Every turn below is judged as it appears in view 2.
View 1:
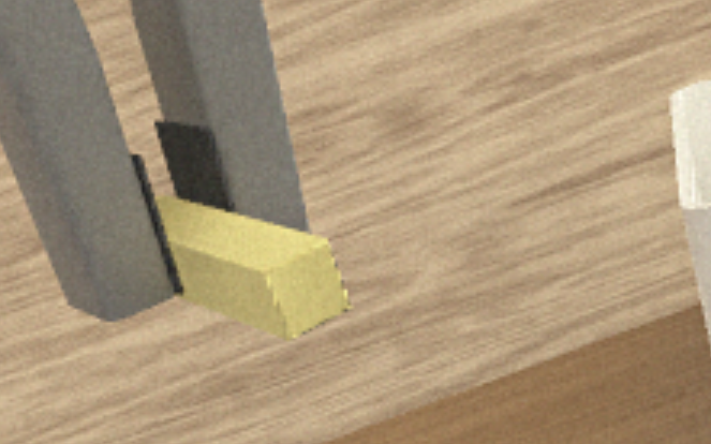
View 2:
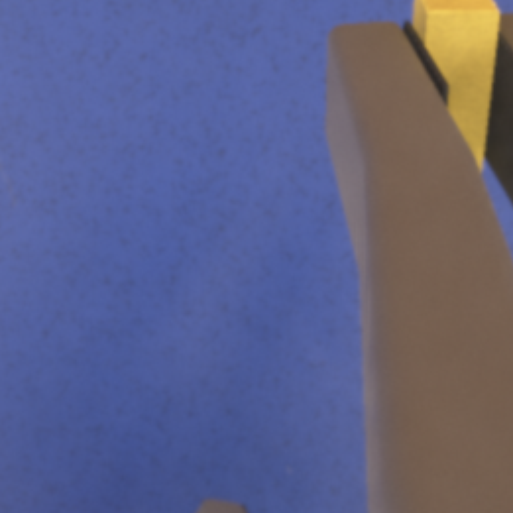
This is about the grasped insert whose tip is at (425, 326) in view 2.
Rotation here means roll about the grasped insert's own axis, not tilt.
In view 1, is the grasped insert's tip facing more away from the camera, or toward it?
Toward
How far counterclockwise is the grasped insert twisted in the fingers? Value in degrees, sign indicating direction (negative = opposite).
-5
